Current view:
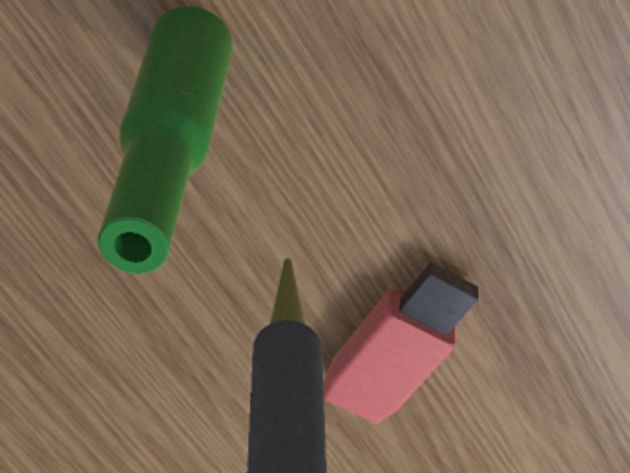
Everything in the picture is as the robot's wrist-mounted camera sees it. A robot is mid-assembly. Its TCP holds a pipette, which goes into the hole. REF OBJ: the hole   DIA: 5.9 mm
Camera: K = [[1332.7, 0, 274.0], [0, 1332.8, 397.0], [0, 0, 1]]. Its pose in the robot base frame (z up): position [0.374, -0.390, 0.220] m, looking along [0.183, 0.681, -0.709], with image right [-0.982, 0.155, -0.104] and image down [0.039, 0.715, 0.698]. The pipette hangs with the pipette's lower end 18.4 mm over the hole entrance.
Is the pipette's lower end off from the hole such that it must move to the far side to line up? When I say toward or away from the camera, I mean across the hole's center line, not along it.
yes
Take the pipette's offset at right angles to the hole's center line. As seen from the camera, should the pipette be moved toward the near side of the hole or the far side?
far
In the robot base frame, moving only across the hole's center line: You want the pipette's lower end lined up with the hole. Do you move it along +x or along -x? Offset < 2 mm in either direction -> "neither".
+x
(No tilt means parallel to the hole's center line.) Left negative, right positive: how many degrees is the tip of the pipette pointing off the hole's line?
-3°
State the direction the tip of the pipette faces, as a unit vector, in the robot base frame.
[0.12, 0.18, -0.98]
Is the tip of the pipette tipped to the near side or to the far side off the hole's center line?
far side
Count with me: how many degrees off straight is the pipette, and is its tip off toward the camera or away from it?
12 degrees, away from the camera.
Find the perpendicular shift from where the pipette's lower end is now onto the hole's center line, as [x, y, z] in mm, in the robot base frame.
[27.5, 9.9, 0.0]
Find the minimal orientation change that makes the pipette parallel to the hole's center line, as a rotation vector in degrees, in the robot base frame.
[-11, 7, 0]
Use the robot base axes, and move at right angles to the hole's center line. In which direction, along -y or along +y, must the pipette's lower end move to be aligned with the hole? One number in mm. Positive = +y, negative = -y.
9.9
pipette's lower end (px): (287, 261)
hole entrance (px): (132, 247)
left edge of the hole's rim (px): (114, 243)
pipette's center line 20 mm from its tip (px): (287, 336)
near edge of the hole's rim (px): (135, 232)
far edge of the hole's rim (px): (130, 261)
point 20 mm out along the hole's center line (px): (107, 334)
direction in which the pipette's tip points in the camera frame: [0.01, -0.55, 0.84]
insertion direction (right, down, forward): [0.10, -0.70, 0.71]
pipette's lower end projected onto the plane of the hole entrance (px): (300, 181)
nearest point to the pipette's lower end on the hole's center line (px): (109, 326)
